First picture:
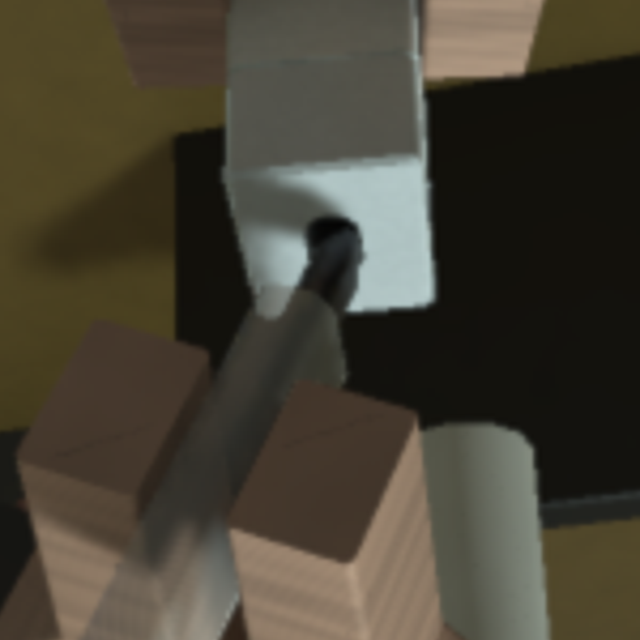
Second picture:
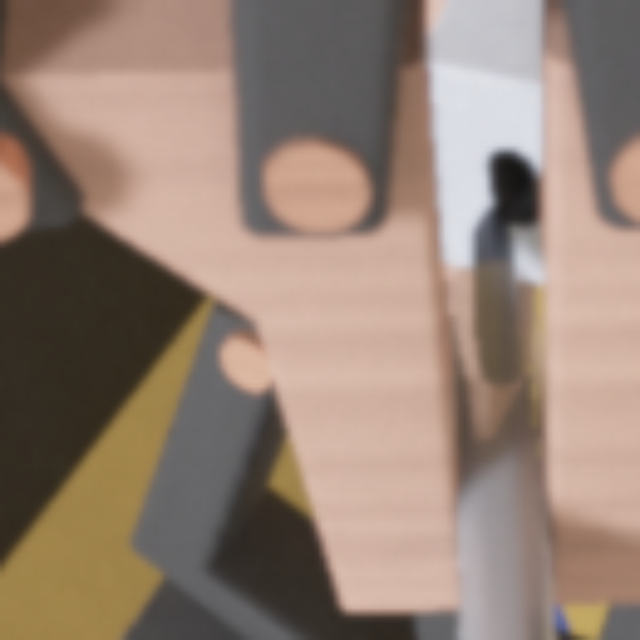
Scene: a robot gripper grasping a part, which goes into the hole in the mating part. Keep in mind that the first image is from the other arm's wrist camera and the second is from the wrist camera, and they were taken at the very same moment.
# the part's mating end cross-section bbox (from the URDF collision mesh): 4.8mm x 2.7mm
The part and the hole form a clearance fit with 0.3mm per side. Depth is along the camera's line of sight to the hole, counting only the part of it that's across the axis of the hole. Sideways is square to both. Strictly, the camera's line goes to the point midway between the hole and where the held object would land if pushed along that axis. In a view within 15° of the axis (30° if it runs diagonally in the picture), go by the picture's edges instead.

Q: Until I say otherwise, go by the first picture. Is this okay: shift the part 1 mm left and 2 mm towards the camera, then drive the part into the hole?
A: Not yet. That move goes the wrong way. Swing the part's rear end 22° right, pivoting on its tip. Shift the part 1 mm left and 2 mm away from the camera. Then guide it straight in.

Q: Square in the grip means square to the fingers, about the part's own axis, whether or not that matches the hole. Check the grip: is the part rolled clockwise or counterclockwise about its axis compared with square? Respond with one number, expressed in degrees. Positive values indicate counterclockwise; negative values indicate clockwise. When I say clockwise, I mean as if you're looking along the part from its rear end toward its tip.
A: +6
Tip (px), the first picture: [350, 241]
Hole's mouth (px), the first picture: [334, 245]
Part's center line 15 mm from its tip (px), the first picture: [261, 419]
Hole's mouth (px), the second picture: [514, 188]
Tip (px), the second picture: [492, 220]
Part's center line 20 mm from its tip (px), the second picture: [502, 471]
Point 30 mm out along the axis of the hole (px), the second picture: [336, 547]
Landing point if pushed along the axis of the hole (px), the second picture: [499, 207]
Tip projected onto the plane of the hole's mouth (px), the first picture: [350, 227]

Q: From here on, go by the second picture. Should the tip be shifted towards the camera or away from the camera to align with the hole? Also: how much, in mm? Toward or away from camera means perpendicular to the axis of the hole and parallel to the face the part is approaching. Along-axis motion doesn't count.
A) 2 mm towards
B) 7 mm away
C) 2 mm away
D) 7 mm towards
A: A

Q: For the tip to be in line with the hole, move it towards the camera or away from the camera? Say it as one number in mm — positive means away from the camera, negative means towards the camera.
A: -2

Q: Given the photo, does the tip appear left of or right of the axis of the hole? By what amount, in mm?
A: 0 mm

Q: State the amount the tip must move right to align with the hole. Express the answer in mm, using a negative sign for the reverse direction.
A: 0
